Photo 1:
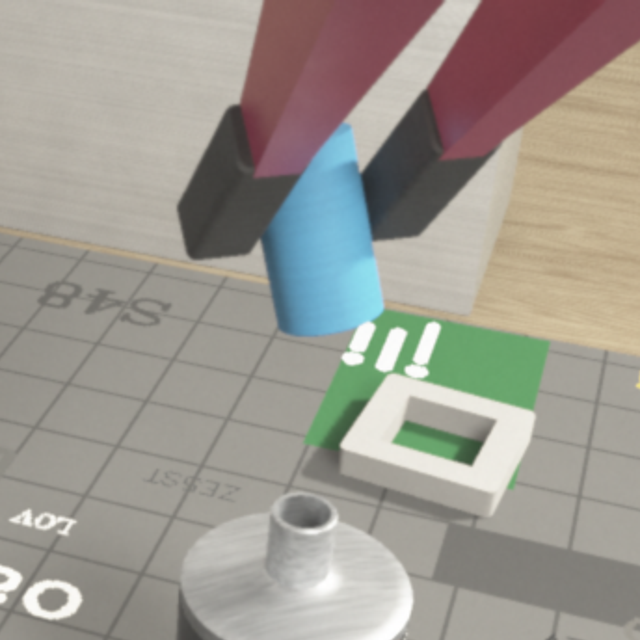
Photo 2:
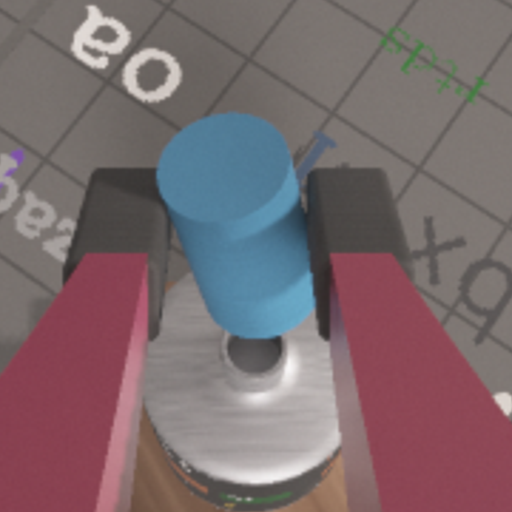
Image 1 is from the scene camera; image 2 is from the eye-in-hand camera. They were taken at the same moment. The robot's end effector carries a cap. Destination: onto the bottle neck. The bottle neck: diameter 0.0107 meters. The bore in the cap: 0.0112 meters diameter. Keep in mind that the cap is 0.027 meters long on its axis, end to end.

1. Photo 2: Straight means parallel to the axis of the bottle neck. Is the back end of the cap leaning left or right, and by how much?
Left, 10°
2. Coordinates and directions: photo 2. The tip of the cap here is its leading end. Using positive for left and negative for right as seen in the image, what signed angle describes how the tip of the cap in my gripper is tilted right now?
-10°
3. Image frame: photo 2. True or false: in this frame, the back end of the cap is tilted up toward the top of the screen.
True
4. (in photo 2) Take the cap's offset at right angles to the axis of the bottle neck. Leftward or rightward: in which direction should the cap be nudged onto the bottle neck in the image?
Leftward
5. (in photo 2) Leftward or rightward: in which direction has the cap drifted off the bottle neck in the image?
Rightward
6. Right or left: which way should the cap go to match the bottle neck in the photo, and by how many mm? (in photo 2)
Left, 1 mm
